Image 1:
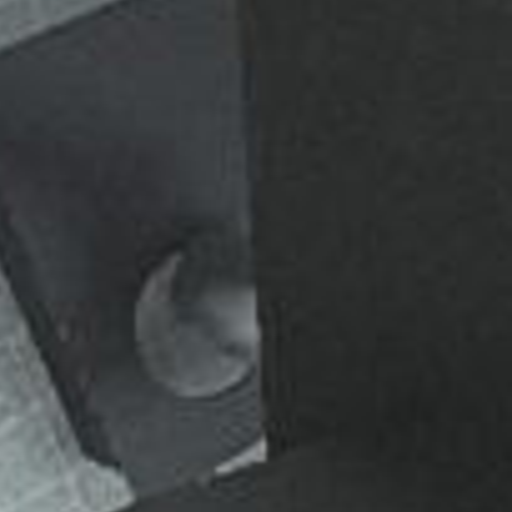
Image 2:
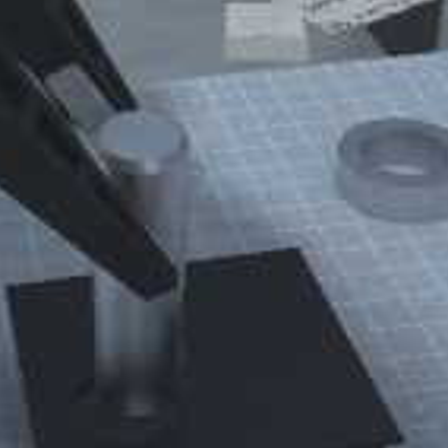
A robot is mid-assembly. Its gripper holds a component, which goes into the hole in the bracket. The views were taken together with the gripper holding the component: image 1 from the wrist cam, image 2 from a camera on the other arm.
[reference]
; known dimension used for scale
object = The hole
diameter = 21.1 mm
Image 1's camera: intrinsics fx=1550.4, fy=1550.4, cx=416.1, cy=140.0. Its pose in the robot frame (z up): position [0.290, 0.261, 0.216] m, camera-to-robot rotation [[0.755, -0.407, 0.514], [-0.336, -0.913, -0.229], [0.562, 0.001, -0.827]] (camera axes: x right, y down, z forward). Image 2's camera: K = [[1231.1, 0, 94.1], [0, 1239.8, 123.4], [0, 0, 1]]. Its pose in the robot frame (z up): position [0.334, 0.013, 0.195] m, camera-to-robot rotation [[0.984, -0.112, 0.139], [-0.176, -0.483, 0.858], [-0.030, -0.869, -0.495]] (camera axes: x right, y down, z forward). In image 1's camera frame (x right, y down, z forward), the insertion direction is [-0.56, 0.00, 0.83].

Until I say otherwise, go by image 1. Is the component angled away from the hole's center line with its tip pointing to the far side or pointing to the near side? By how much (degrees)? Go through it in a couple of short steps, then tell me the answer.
If it were straight, the component would be seen about 28° from end-on
It's seen about 32° from end-on
Its tail end leans 32 - 28 = 4° to the far side, so its tip points to the near side
Final answer: 4° to the near side

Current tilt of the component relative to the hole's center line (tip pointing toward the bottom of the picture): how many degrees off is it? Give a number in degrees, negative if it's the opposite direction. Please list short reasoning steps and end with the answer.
Tip at x=221, y=282
10 mm back along its center line: x=258, y=297
If it were straight, that would be at x=255, y=287
The difference has a component of 8.7 px toward the bottom of the picture
At about 7.53 px/mm, that's 8.7 / 7.53 = 1.2 mm
Its tail end leans asin(1.2 / 10) = 7° that way, so its tip points toward the top of the picture
Final answer: -7

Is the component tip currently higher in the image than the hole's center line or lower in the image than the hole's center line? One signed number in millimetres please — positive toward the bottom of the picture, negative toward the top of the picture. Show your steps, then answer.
Tip at x=221, y=282, hole at x=205, y=321
Gap along the axis ≈ 1.1 mm
Pushed straight in, it lands at x=217, y=281
Its miss has a component of 41.9 px toward the top of the picture
Scale that way ≈ 7.25 px/mm
Offset = 41.9 / 7.25 = 5.8 mm
Final answer: -5.8
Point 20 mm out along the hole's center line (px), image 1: x=276, y=336
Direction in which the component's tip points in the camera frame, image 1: [-0.60, -0.13, 0.79]
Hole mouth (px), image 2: x=122, y=407
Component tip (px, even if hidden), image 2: x=137, y=386
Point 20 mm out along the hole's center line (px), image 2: x=120, y=329
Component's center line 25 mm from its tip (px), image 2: x=138, y=300
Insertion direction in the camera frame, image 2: [0.03, 0.87, 0.49]
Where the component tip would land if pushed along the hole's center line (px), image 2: x=137, y=390
